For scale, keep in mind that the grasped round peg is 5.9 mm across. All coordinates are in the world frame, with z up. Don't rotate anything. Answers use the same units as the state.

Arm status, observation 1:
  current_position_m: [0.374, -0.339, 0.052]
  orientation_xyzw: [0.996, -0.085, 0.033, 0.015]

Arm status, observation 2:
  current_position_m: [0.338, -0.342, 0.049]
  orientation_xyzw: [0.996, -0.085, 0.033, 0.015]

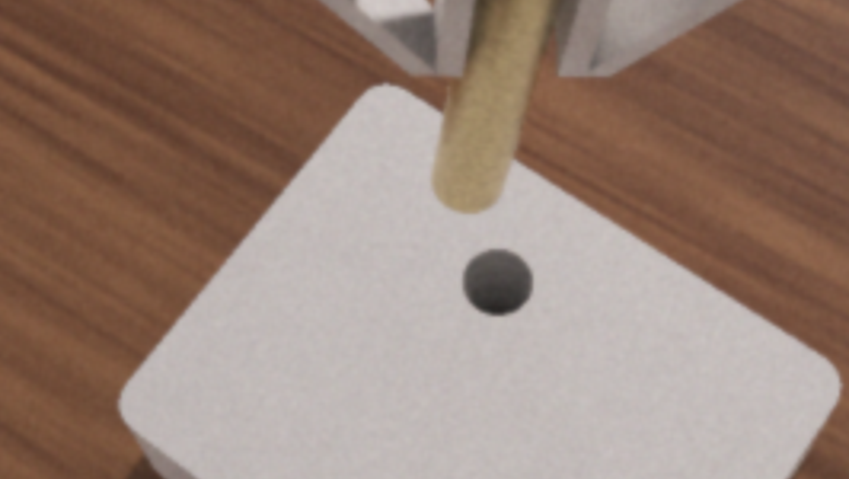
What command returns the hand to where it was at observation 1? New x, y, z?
[0.374, -0.339, 0.052]
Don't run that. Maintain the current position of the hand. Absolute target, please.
[0.338, -0.342, 0.049]
